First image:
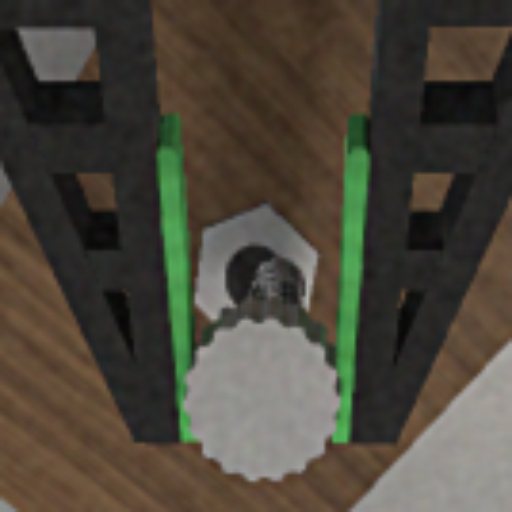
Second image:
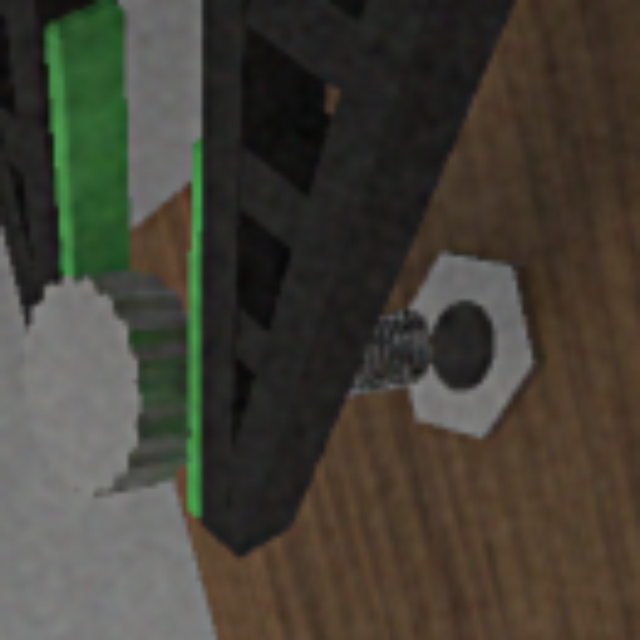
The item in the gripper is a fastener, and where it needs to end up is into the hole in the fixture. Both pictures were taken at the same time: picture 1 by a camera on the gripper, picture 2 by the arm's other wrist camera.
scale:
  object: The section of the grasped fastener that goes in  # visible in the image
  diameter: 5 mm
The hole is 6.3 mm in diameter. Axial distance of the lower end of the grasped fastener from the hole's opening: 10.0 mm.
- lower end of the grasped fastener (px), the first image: [279, 285]
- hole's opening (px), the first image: [255, 279]
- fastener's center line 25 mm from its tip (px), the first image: [264, 385]
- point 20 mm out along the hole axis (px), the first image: [246, 345]
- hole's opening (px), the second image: [462, 346]
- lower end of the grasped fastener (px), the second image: [408, 348]
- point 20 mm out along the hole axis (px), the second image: [271, 371]
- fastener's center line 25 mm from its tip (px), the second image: [127, 383]
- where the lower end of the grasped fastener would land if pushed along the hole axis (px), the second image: [499, 337]
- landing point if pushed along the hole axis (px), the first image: [282, 255]
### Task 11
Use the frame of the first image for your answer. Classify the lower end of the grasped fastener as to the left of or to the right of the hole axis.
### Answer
right
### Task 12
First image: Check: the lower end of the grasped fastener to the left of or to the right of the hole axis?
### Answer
right
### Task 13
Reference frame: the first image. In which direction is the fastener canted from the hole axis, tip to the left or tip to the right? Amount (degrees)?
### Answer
right, 1.2°
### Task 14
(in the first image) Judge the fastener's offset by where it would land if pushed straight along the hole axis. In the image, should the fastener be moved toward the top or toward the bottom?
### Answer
Bottom
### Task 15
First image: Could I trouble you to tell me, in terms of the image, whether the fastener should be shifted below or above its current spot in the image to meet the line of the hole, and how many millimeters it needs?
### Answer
Below, 2 mm
